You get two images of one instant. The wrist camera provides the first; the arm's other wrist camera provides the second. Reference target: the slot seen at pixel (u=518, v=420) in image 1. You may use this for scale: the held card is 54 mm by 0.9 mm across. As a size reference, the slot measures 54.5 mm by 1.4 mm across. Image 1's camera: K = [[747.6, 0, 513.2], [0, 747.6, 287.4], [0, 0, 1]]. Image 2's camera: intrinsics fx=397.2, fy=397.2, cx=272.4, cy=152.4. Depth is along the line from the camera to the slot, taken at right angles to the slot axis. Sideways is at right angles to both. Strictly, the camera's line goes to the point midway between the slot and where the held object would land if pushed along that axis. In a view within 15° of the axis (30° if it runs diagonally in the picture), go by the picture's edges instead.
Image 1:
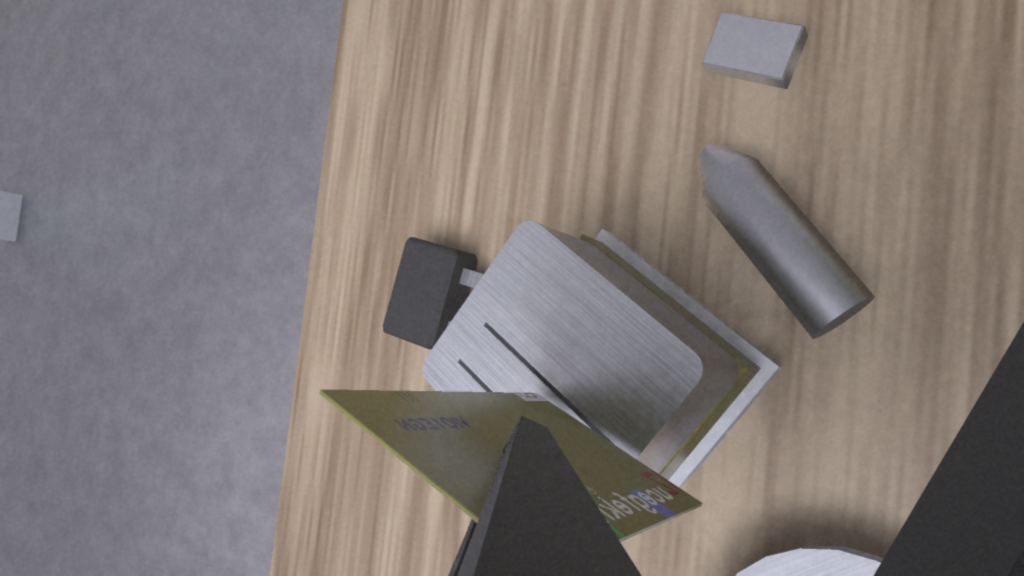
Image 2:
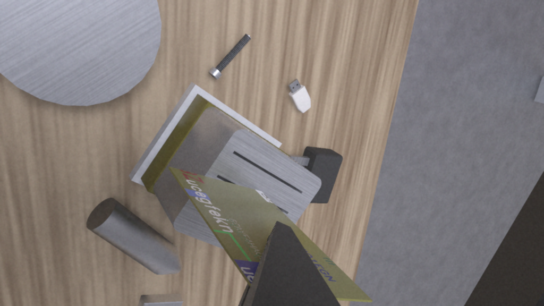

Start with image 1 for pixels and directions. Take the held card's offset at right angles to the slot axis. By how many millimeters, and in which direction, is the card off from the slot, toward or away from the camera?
29.3 mm toward the camera

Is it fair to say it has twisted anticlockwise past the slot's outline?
Yes

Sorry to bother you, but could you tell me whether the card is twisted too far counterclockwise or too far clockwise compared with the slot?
Counterclockwise

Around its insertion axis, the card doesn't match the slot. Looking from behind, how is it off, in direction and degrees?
Counter-clockwise by 11°

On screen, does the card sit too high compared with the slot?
No
